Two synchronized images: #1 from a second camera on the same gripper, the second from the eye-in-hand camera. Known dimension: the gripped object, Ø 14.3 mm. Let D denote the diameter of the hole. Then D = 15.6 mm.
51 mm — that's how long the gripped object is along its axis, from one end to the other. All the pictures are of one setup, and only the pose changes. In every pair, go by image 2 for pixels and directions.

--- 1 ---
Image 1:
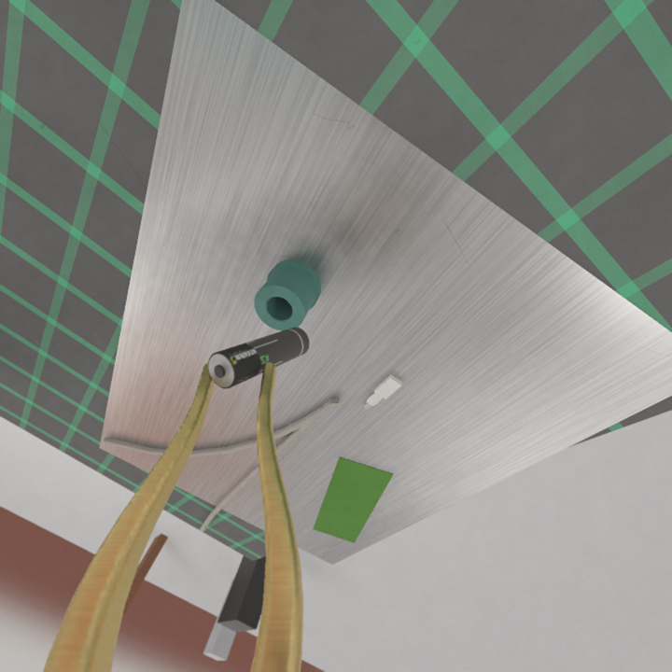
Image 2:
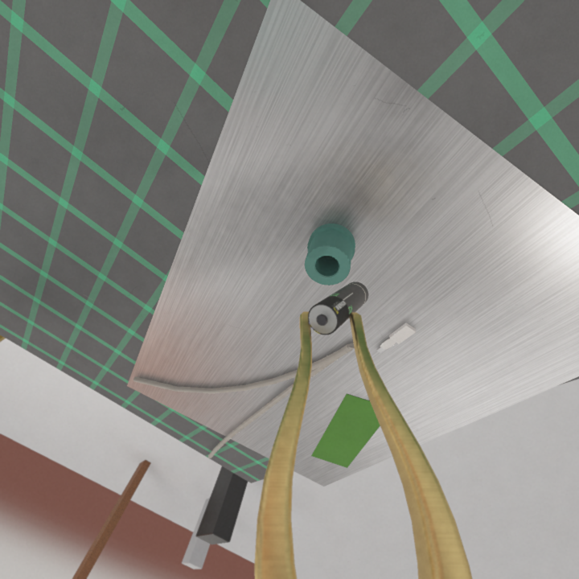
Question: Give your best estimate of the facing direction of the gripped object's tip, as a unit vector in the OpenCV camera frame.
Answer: [0.49, -0.22, 0.84]

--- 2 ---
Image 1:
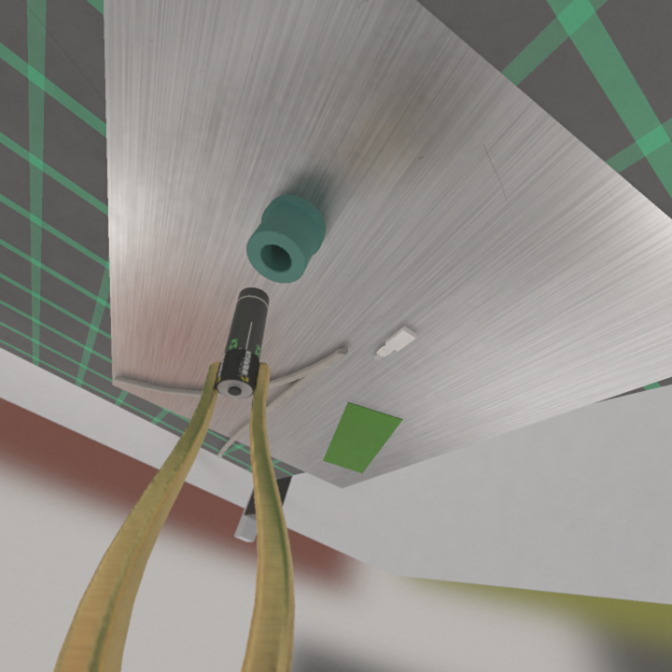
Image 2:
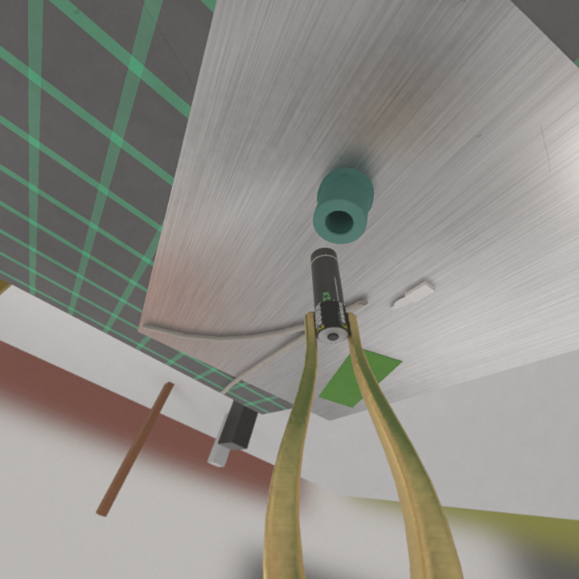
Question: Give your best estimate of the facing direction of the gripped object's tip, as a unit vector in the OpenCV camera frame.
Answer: [0.00, -0.76, 0.64]

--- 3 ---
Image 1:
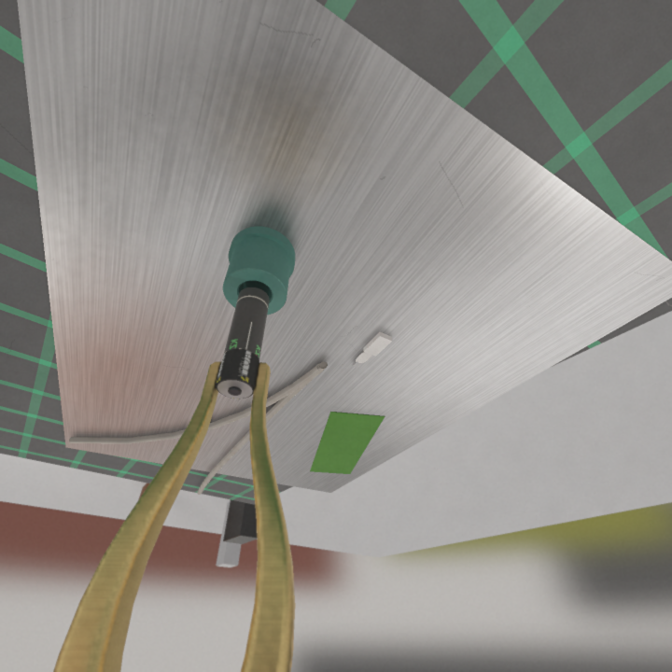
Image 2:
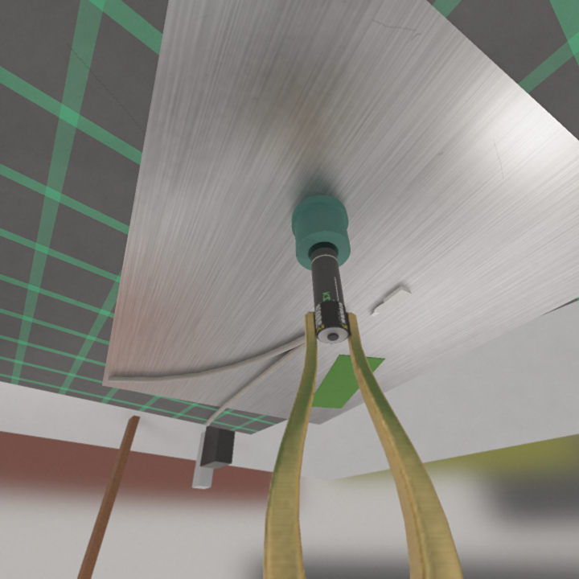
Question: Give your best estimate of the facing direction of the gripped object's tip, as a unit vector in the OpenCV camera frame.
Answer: [0.00, -0.76, 0.64]
